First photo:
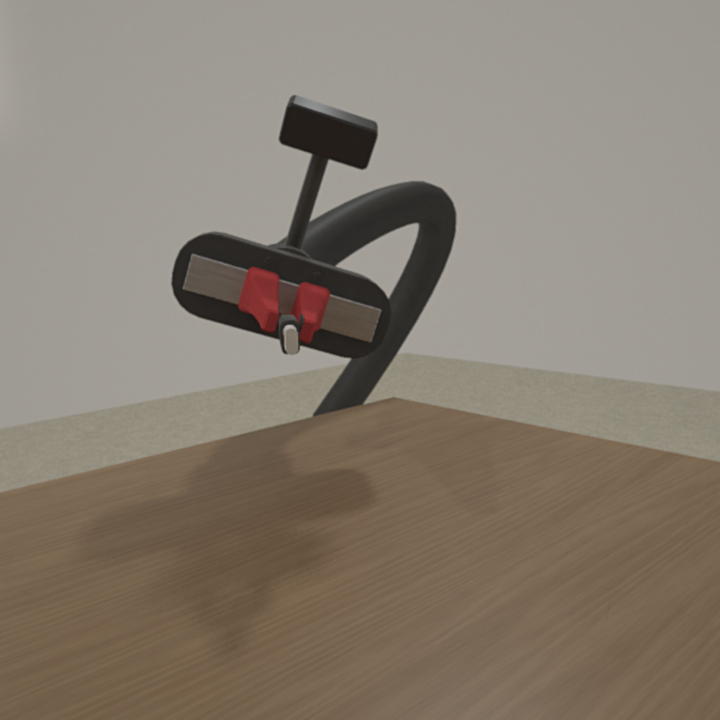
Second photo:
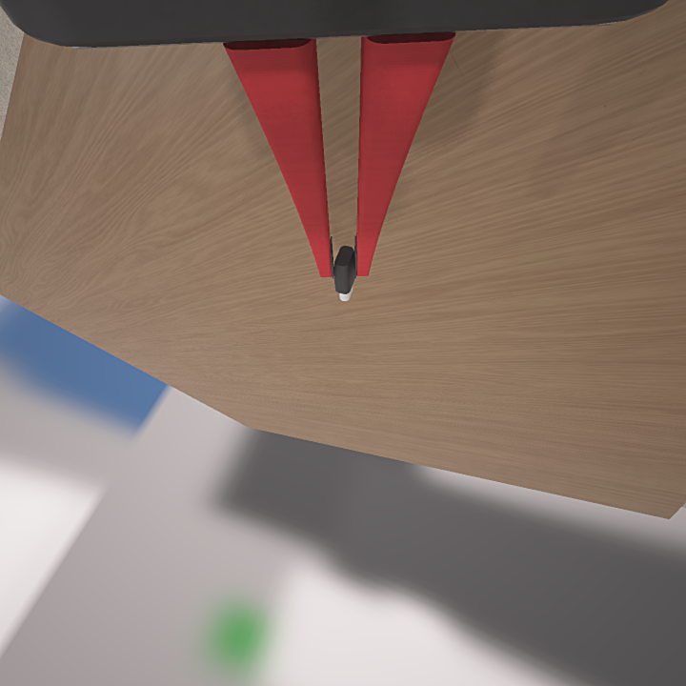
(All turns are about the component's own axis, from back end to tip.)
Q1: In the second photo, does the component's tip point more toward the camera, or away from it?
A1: away
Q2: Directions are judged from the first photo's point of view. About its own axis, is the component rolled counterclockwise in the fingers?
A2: yes
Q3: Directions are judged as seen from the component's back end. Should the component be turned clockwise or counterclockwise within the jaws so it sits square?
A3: counterclockwise
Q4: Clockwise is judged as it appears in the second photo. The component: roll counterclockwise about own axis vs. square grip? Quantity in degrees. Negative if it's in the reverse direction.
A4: -19
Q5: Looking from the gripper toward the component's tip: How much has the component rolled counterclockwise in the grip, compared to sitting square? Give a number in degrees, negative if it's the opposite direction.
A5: -19
